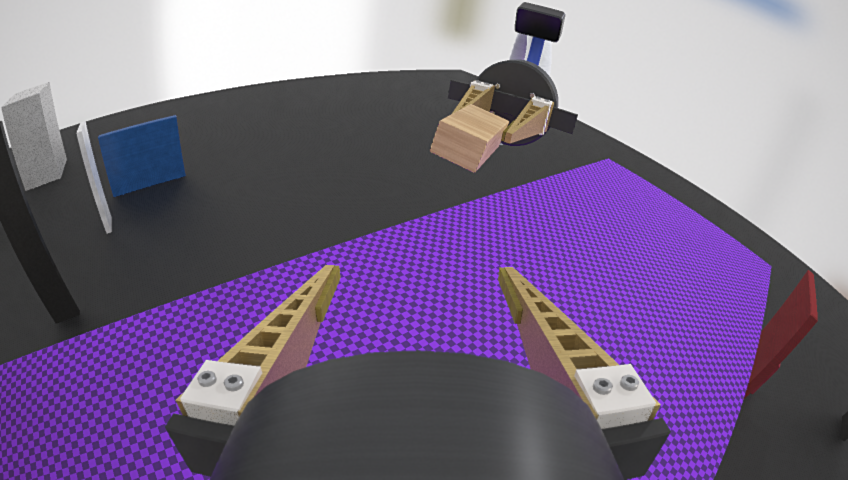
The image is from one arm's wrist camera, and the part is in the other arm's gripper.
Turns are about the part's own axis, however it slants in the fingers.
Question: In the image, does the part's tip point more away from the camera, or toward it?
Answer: toward
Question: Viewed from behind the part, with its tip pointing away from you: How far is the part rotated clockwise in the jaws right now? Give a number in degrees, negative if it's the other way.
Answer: -9.2
